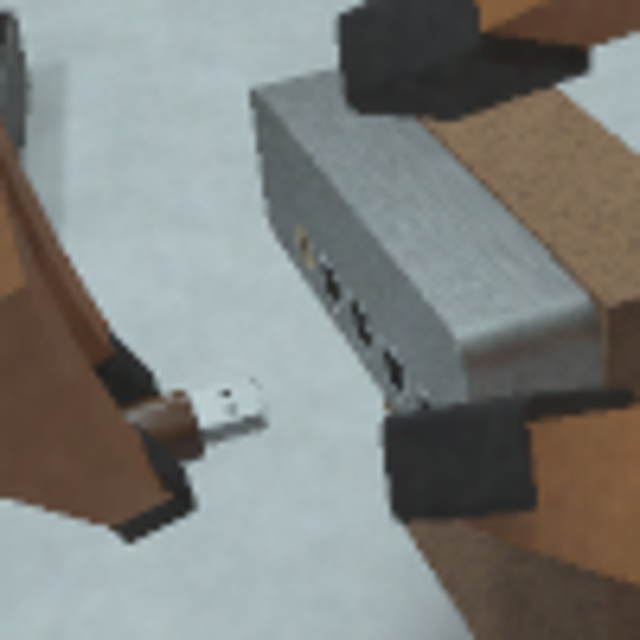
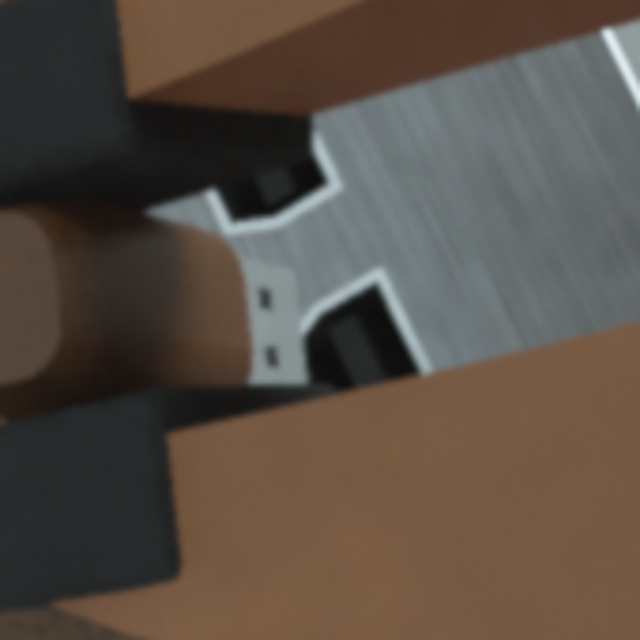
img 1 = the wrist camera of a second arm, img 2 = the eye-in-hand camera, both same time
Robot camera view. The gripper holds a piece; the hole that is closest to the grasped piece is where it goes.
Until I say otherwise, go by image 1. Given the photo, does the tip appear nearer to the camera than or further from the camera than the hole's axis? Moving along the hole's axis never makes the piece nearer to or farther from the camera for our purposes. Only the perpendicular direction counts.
nearer
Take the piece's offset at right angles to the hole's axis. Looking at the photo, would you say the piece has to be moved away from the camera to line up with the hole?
Yes
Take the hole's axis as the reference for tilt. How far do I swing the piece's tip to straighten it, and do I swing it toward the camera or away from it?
2°, away from the camera
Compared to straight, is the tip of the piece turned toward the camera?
Yes
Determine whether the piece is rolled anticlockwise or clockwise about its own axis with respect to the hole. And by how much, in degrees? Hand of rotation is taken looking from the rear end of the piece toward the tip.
clockwise, 19°
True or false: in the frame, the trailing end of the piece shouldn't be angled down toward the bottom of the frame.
False
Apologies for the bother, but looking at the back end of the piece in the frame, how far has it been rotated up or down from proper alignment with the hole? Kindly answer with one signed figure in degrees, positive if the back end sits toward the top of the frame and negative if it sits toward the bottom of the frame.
+2°
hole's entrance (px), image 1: [394, 371]
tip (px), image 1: [260, 405]
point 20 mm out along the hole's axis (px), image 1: [290, 403]
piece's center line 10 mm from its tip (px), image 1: [206, 420]
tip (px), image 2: [249, 343]
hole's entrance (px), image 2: [356, 361]
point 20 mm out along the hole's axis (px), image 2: [253, 355]
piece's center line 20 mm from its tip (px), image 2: [110, 320]
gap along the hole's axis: 25.3 mm
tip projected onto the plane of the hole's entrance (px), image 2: [379, 352]
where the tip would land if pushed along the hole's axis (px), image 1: [394, 364]
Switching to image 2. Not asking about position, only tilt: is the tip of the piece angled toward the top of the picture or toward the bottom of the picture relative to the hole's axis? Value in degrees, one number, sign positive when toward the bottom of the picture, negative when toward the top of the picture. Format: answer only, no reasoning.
2
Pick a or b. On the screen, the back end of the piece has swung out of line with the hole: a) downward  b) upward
b
